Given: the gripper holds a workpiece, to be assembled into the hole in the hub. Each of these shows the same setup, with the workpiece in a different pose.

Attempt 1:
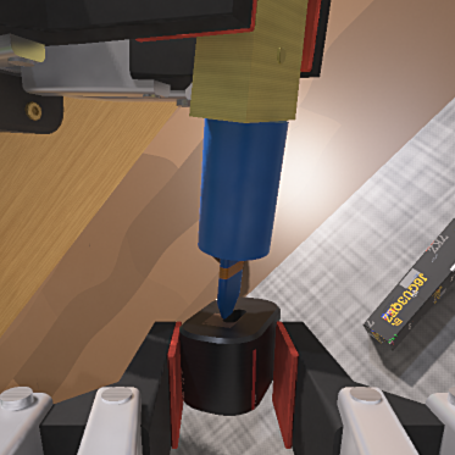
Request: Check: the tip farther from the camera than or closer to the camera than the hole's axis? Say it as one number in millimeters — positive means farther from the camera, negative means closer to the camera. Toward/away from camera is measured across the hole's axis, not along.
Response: -0.7

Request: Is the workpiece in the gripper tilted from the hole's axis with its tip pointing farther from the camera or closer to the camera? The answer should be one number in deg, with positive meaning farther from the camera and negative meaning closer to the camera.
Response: 10

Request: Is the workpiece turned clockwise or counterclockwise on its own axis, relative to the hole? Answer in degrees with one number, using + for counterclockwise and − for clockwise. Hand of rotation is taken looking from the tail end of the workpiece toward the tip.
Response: -8

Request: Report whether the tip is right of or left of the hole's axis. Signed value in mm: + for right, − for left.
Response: -2.0

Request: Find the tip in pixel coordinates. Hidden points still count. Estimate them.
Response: (226, 315)

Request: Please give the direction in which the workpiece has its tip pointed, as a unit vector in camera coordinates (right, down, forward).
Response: [-0.07, 0.86, 0.51]

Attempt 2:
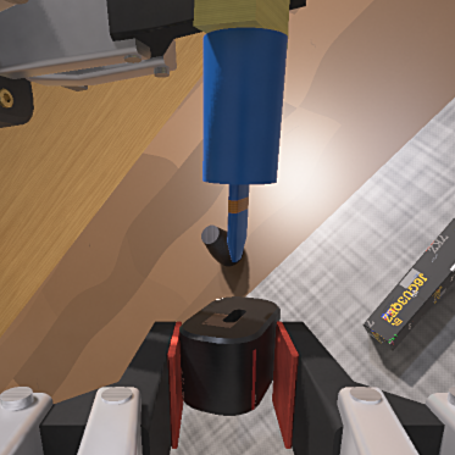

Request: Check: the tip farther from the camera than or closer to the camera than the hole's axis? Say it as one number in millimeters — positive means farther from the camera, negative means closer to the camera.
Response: -0.1

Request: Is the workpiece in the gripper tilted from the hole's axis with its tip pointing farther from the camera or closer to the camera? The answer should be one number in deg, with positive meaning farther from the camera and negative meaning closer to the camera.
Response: 4

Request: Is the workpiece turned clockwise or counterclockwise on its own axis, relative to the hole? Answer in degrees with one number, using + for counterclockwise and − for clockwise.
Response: 0

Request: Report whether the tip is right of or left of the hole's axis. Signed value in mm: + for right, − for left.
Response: 0.3

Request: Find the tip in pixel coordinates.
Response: (236, 259)

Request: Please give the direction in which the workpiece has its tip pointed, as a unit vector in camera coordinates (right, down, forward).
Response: [-0.01, 0.91, 0.41]
